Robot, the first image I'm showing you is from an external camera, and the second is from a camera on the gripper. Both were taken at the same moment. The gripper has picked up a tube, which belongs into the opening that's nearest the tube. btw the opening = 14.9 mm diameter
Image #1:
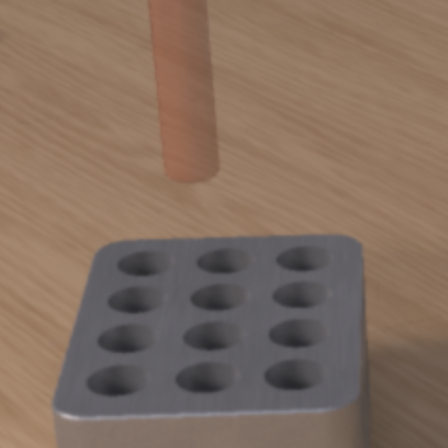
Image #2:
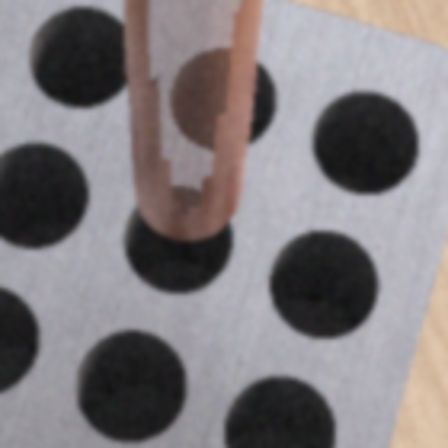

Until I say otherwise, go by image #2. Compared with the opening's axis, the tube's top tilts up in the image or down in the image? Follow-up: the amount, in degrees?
up, 1°
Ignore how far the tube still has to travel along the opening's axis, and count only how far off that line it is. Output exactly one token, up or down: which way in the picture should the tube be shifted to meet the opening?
up
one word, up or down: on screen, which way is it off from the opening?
down
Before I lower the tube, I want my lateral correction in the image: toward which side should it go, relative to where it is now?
The left.
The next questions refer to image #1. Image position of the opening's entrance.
(214, 335)
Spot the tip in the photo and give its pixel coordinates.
(192, 172)
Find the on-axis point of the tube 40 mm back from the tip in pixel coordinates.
(178, 10)
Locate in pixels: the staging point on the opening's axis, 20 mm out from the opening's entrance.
(207, 261)
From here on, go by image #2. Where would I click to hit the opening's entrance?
(178, 239)
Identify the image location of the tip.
(188, 188)
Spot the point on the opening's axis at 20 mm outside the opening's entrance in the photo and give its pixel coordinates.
(178, 205)
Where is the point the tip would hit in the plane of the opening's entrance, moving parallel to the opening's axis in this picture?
(187, 262)
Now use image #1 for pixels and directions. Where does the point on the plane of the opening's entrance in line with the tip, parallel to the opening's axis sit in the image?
(206, 330)
